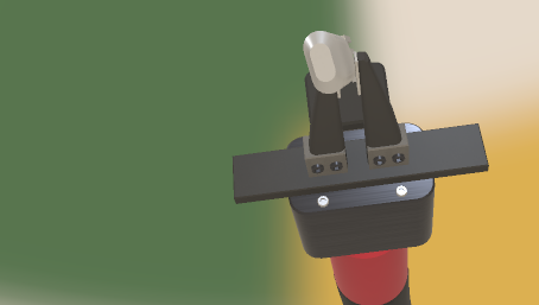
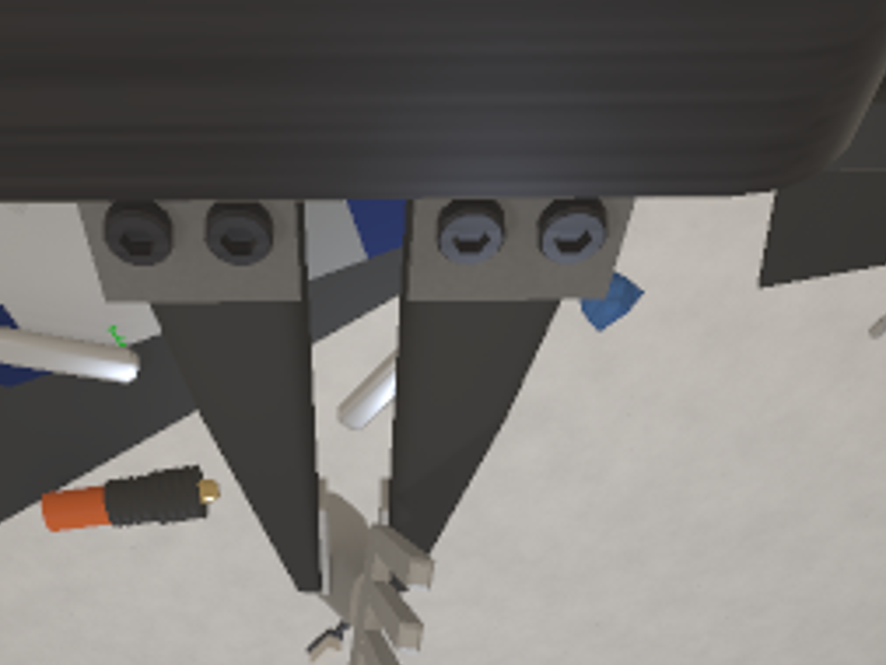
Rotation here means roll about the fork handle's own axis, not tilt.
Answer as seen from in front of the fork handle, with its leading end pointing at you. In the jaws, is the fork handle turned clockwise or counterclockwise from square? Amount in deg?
counterclockwise, 8.6°
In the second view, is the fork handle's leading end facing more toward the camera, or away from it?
away
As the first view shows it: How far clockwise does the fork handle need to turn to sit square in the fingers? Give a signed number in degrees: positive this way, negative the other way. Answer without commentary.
+8.6
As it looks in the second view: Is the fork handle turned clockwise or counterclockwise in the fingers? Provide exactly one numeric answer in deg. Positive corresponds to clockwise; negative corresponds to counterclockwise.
+8.6
